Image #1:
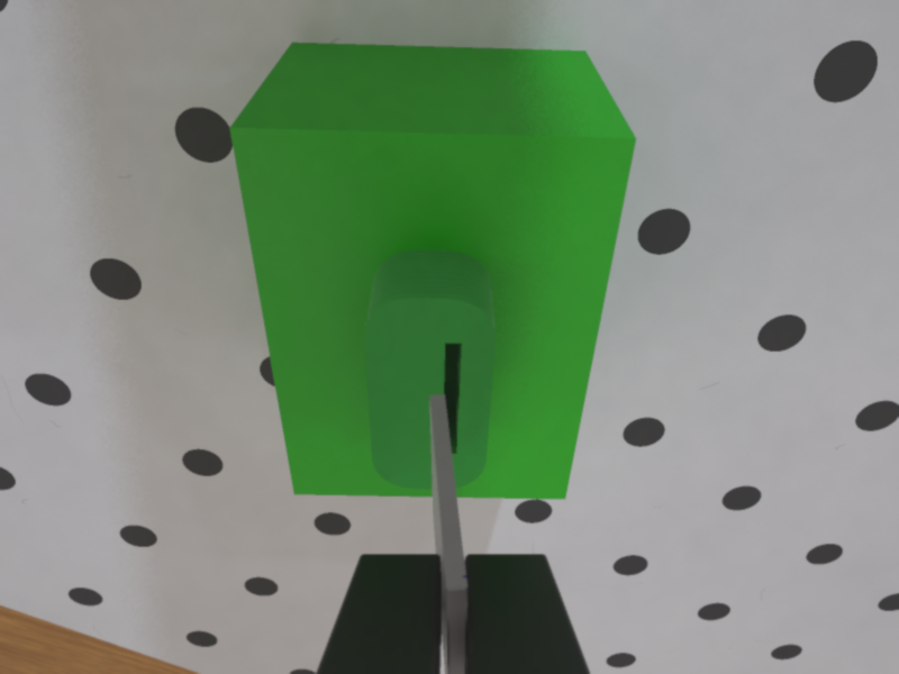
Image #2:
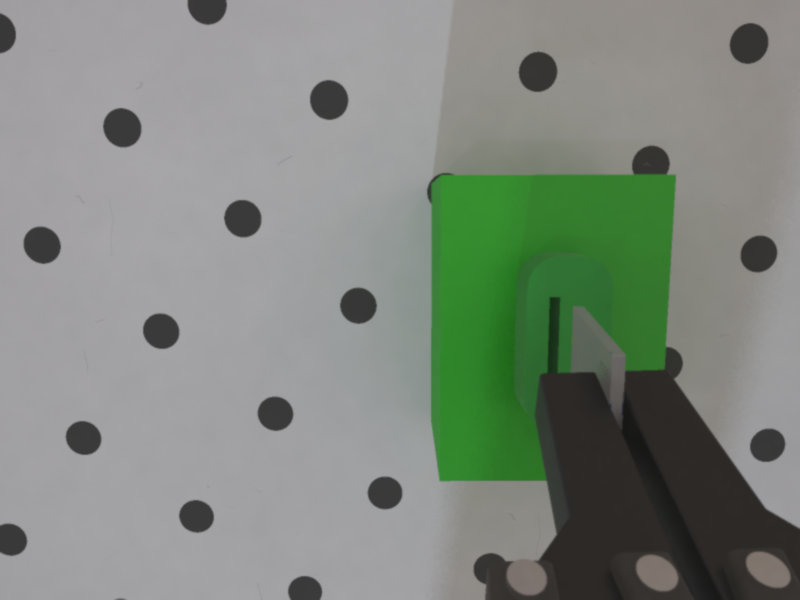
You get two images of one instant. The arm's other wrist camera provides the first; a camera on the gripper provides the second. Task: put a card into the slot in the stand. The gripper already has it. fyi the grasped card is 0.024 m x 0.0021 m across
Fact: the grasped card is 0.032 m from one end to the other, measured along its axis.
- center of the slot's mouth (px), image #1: (451, 402)
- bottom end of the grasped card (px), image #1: (438, 458)
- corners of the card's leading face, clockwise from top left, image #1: (429, 394), (444, 393), (446, 514), (432, 515)
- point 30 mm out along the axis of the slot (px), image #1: (450, 562)
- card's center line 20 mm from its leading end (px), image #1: (448, 569)
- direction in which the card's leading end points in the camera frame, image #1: [-0.08, -0.53, 0.84]
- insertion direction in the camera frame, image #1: [0.00, -0.60, 0.80]
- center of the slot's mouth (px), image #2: (553, 348)
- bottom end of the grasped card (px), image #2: (576, 360)
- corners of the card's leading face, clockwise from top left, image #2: (573, 306), (583, 306), (579, 411), (569, 411)
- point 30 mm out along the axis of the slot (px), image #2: (593, 384)
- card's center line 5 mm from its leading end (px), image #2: (581, 368)
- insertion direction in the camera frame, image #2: [0.00, -0.14, 0.99]
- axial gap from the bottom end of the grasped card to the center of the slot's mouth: 12.2 mm
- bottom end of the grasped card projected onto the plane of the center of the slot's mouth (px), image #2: (561, 347)
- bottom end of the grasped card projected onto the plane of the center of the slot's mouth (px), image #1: (439, 402)
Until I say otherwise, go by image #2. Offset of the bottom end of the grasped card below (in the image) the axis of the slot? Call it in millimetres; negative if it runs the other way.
-0.1
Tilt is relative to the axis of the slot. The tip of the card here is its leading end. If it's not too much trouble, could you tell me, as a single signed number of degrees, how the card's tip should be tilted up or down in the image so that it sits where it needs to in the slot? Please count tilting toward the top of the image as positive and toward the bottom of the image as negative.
-5°
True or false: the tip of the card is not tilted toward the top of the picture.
False
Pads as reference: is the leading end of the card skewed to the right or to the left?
right
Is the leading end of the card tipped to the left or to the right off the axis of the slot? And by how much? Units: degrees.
5 degrees right
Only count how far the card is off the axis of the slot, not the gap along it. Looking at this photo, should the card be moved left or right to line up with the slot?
It should be moved left.
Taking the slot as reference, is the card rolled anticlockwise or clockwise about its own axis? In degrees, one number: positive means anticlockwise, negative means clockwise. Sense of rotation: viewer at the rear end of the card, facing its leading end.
2
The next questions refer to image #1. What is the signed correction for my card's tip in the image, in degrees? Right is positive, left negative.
5°
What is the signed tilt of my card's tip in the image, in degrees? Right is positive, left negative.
-5°
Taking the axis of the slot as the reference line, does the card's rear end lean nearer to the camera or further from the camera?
nearer
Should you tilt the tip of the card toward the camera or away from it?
toward
